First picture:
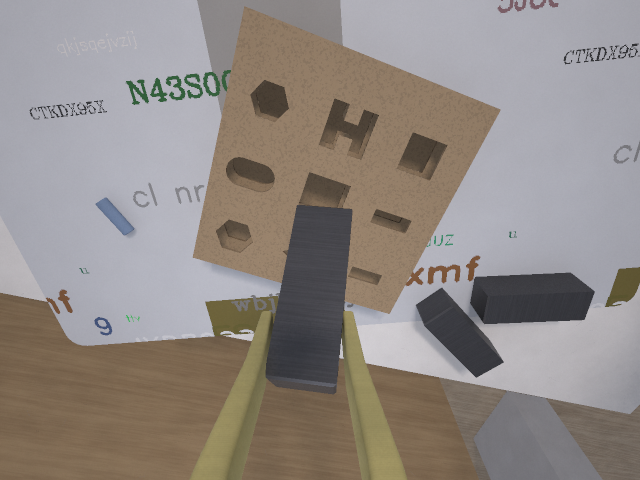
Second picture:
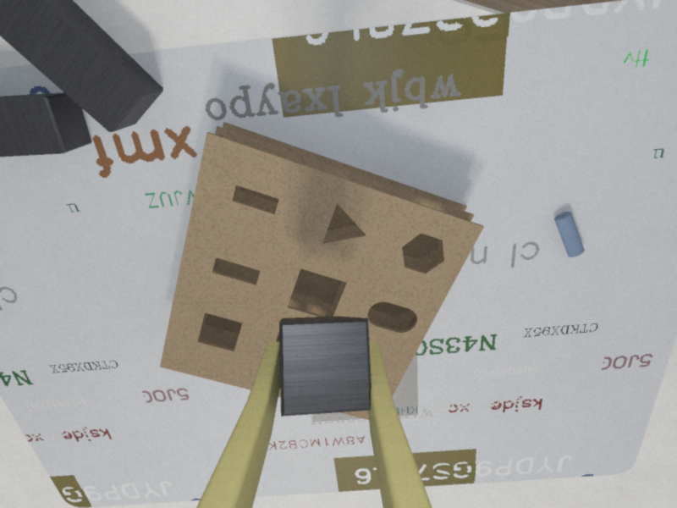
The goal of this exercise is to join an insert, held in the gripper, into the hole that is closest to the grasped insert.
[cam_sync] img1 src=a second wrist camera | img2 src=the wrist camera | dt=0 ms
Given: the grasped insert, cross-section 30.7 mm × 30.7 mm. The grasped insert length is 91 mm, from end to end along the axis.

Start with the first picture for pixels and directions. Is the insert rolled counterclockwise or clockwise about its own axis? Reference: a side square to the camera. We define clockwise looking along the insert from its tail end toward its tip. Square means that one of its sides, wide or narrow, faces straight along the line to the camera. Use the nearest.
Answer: Counterclockwise
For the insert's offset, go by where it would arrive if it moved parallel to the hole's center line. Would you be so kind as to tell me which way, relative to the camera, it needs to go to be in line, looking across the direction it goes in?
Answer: Away from the camera
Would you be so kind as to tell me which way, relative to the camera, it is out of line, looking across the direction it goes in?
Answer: Toward the camera
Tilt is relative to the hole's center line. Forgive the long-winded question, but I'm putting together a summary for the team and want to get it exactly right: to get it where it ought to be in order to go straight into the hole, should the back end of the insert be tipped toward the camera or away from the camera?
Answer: Toward
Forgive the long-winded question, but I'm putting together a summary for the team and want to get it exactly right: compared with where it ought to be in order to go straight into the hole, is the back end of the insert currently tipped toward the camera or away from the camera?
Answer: Away
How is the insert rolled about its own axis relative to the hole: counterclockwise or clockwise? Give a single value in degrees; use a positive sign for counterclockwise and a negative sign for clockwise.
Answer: 19
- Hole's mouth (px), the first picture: (323, 199)
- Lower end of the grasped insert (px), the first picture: (325, 220)
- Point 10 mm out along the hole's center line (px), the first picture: (323, 203)
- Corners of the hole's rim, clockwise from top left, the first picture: (309, 172), (350, 186), (335, 224), (296, 211)
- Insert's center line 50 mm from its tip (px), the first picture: (314, 301)
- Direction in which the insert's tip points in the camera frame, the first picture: [0.12, -0.86, 0.50]
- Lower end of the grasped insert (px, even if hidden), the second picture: (310, 345)
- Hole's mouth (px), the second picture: (316, 295)
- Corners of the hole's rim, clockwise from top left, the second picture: (300, 268), (346, 282), (331, 320), (287, 307)
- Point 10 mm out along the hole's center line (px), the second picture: (315, 303)
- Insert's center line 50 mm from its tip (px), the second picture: (317, 354)
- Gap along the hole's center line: 47.4 mm
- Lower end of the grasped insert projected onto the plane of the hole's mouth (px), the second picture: (315, 299)
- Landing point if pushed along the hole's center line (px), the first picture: (324, 195)
